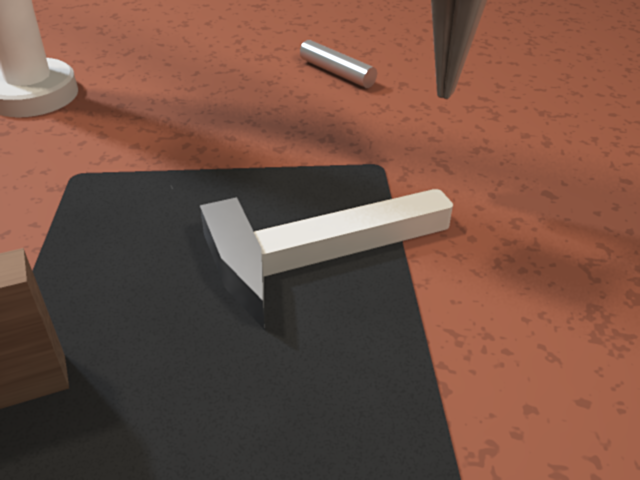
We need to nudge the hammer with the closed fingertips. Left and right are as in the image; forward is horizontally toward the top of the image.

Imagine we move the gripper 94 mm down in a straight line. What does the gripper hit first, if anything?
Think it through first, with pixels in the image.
Path of the gripper's tip: (445, 95) to (431, 195)
Height above the table: 86 mm to -8 mm
After 86 mm, a finger hits the table at (429, 184).
Answer: The table
